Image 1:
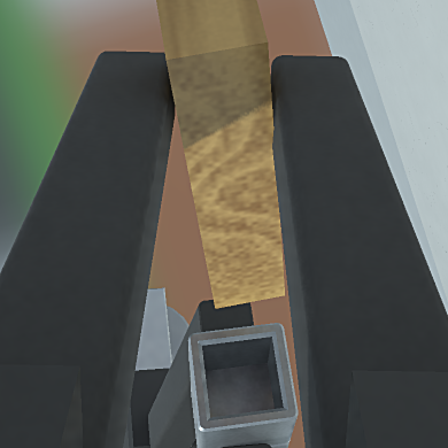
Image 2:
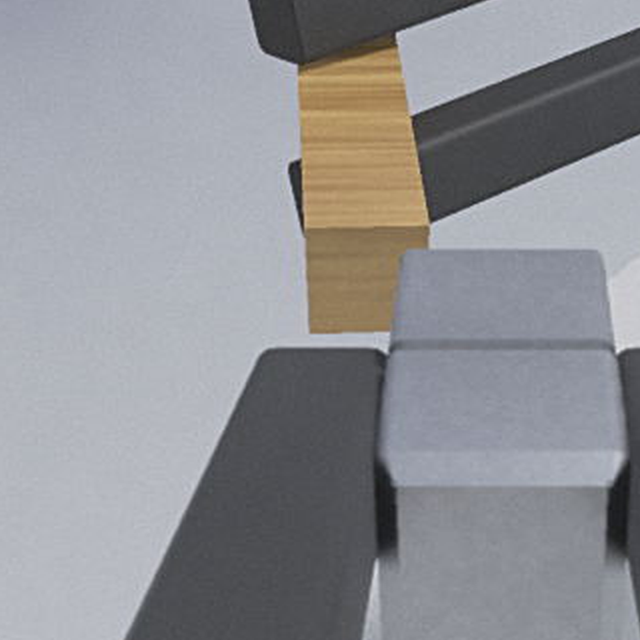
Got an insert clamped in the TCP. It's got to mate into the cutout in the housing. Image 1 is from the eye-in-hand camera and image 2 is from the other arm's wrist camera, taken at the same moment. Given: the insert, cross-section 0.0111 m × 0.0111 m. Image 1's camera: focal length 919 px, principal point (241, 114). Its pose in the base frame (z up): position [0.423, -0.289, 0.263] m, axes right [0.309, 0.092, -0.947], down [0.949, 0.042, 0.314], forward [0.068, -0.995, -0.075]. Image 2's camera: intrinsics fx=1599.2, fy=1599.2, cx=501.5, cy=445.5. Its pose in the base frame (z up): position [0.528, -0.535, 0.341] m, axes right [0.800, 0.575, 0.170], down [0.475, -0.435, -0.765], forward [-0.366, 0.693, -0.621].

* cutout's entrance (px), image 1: (242, 374)
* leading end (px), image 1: (244, 271)
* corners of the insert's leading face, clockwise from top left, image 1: (204, 248), (271, 235), (285, 295), (215, 308)
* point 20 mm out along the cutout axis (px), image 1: (246, 334)
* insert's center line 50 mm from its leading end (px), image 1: (215, 62)
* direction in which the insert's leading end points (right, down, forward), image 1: [0.07, 0.62, 0.78]
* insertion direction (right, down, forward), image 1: [-0.03, 0.54, 0.84]
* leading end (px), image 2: (368, 280)
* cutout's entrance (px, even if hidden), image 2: (501, 337)
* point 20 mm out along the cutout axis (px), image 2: (501, 239)
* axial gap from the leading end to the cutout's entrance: 14 mm
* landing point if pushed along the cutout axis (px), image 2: (355, 354)
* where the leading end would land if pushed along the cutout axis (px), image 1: (241, 304)
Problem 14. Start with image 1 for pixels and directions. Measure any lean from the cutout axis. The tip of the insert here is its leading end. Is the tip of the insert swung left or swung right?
It's swung right.
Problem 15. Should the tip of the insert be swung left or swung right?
It should be swung left.
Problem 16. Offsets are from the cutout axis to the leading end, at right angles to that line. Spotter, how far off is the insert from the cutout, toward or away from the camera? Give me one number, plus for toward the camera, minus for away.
-12 mm
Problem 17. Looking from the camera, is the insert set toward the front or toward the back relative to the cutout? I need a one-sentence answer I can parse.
It is set toward the back.
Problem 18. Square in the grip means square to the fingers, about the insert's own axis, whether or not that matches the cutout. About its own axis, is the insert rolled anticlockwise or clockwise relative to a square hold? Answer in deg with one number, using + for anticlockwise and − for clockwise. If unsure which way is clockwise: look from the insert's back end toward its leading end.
+10
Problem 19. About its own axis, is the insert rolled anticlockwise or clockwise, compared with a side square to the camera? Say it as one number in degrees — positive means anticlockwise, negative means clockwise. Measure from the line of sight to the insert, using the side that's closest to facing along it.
+3
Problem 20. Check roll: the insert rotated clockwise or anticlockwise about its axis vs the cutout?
anticlockwise
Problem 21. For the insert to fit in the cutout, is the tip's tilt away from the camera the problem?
No
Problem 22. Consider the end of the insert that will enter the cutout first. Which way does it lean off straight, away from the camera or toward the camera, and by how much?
Toward the camera, 6°
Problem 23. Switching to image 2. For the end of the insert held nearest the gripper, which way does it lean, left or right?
left
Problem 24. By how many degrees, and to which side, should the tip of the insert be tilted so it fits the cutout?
7° to the left
